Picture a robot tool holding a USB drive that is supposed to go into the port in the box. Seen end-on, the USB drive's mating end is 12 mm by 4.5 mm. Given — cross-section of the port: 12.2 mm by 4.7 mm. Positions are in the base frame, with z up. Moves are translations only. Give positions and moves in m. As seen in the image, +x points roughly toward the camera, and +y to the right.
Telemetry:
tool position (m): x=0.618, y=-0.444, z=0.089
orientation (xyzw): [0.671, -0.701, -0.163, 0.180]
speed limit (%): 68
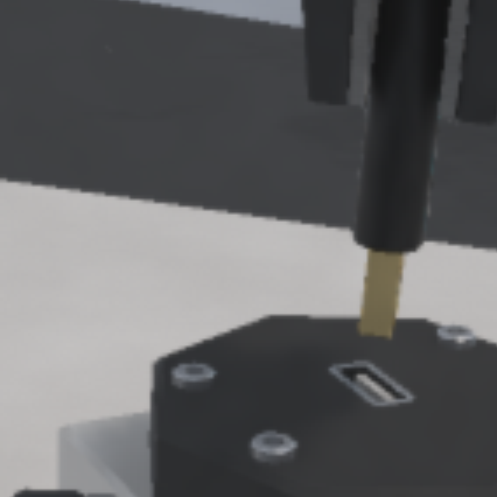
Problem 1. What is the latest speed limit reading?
68%

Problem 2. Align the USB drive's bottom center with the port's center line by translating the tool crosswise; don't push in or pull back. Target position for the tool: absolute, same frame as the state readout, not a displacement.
x=0.612, y=-0.444, z=0.089
